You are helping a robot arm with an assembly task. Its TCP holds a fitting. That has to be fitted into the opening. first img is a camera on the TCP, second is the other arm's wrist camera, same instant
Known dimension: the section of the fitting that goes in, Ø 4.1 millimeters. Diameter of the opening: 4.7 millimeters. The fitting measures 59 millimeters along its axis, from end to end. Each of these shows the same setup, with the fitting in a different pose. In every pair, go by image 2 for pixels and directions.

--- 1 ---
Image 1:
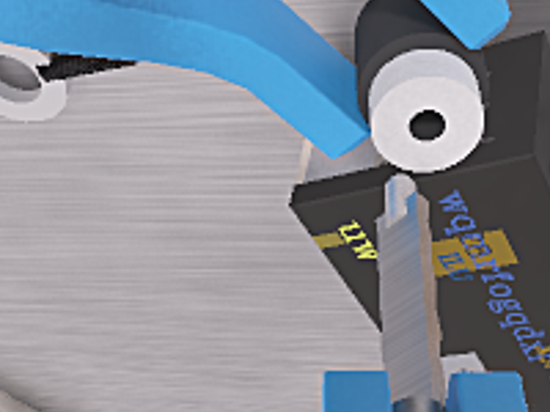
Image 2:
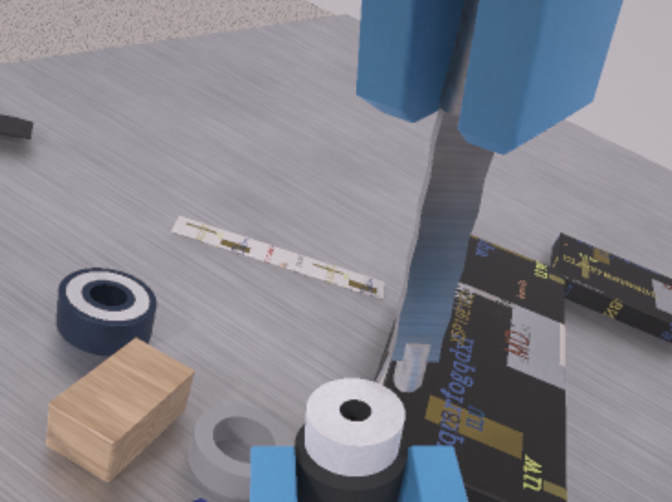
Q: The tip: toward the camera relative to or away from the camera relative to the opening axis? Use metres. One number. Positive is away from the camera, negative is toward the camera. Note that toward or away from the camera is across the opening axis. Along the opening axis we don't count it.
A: 0.0048

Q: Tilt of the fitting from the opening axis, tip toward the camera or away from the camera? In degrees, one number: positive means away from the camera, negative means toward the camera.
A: -2

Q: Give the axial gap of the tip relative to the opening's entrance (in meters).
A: 0.0020 m

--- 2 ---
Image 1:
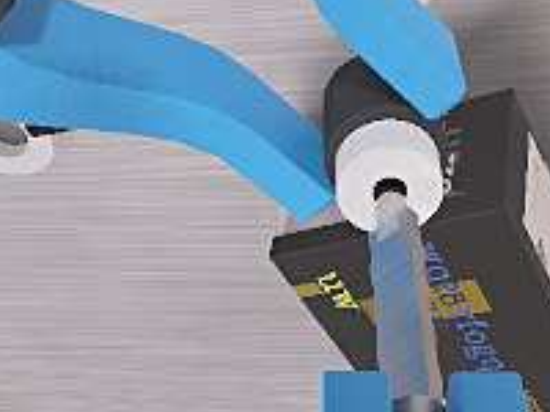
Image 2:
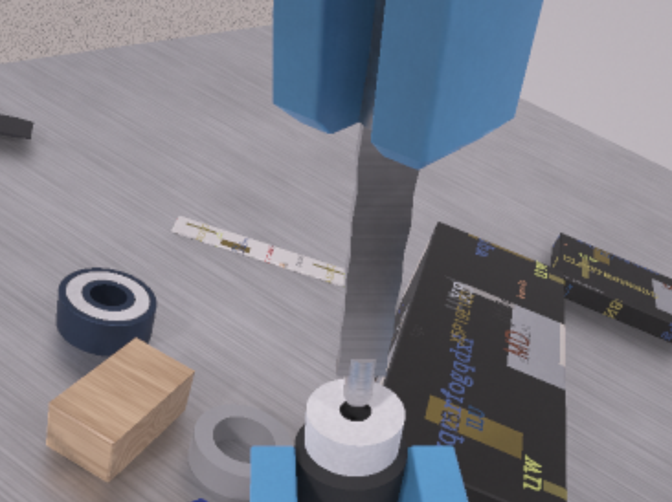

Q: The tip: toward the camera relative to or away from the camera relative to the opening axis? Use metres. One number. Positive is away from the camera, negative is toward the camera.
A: 0.0000

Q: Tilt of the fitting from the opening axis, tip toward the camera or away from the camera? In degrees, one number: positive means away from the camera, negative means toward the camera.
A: 0

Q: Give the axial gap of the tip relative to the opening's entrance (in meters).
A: 0.0021 m

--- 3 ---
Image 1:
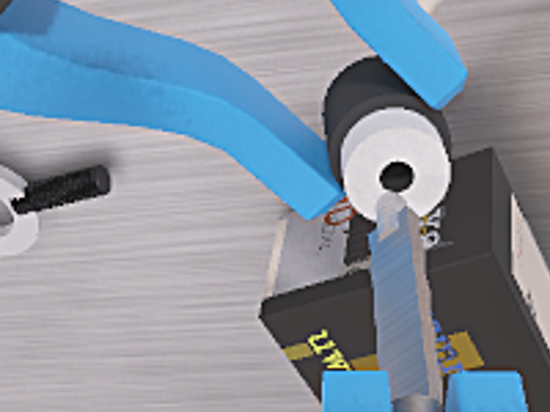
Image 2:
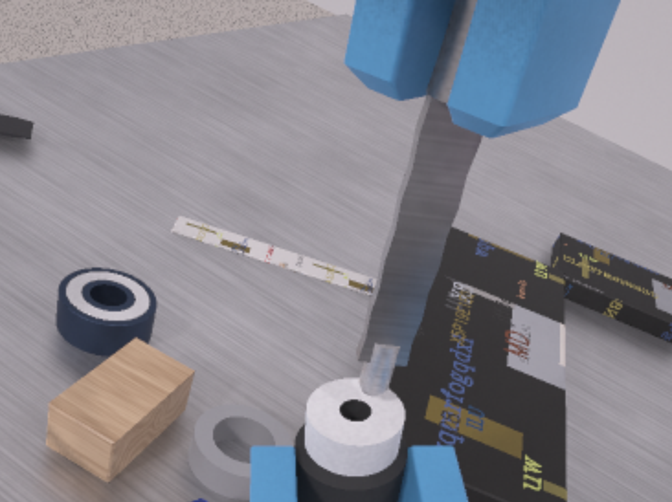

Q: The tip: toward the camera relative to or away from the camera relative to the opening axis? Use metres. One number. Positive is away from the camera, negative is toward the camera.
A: 0.0006

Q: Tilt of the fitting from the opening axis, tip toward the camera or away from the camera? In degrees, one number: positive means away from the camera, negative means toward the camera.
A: -5

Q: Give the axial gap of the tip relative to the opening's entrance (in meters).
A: 0.0038 m

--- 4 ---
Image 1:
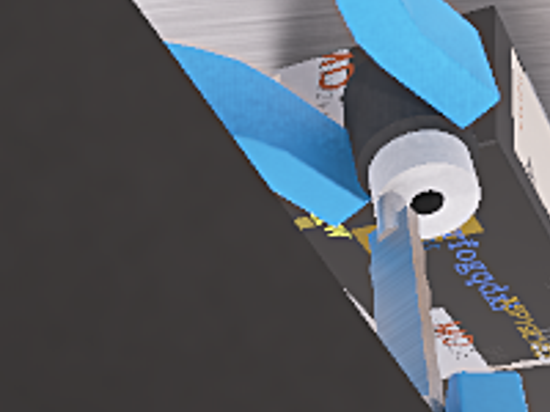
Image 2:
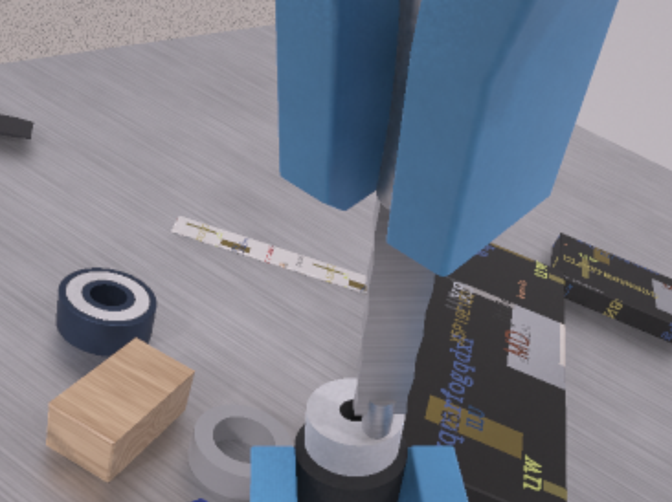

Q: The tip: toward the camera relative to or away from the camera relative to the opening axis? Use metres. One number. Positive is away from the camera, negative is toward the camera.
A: -0.0047

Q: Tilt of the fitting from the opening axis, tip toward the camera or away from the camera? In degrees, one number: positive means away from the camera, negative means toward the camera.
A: 11

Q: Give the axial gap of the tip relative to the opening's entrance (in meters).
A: 0.0012 m

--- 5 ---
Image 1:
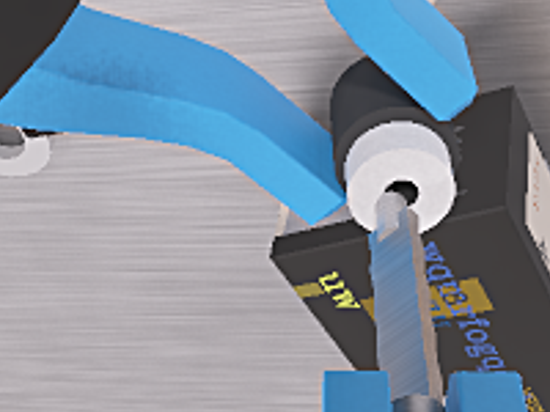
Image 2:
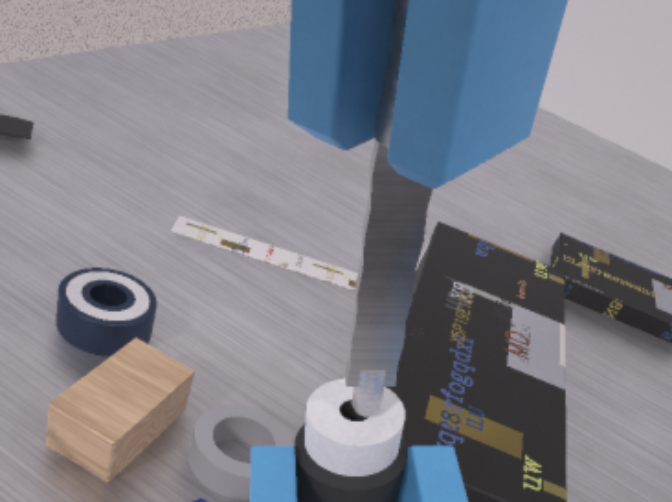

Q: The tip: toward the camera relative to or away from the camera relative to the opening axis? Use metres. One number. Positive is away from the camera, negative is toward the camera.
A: -0.0005

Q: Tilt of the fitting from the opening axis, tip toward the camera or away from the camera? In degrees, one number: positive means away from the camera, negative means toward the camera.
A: 1

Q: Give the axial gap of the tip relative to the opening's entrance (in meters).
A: 0.0010 m
